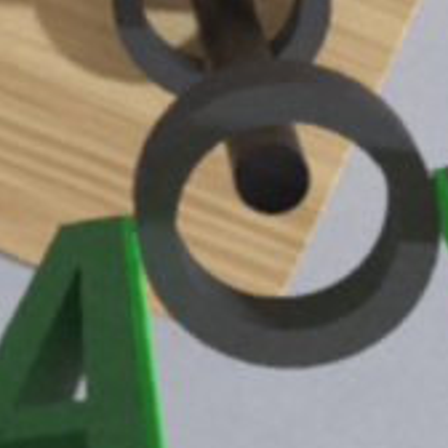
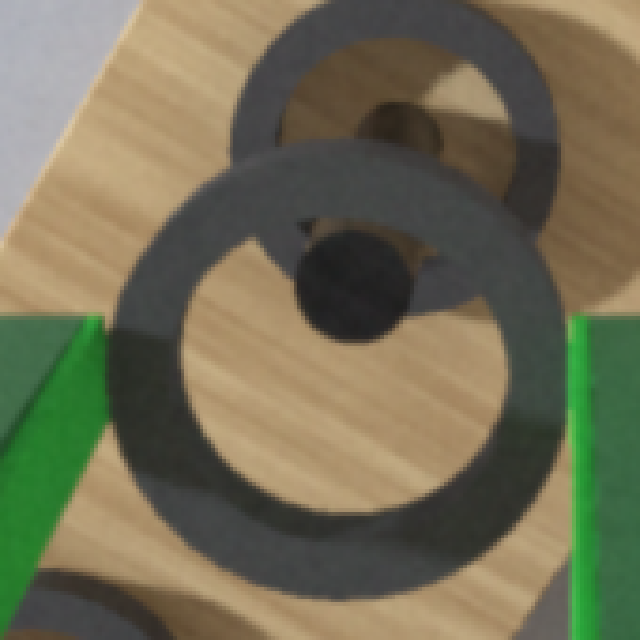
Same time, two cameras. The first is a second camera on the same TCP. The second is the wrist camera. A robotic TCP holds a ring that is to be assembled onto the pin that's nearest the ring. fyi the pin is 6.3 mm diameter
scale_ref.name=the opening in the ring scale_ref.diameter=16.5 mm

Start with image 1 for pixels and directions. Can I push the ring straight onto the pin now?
Yes. It's lined up and straight, so slide it straight on.
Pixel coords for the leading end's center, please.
(278, 196)
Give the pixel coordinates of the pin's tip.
(272, 179)
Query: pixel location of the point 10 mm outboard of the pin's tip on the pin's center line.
(290, 245)
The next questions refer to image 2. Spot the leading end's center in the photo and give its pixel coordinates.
(346, 358)
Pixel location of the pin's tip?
(353, 287)
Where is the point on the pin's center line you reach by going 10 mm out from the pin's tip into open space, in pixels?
(337, 337)
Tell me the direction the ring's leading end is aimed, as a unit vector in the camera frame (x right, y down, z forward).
[-0.01, -0.26, 0.96]
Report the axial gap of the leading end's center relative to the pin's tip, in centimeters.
0.65
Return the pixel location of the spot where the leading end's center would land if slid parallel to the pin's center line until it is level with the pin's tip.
(355, 325)
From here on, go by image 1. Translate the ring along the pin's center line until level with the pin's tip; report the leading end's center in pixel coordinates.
(267, 156)
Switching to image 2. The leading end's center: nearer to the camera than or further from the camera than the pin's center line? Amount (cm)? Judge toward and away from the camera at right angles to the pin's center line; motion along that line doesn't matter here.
0.19 cm further
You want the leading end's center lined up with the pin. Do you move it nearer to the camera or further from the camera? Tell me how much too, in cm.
0.19 cm nearer
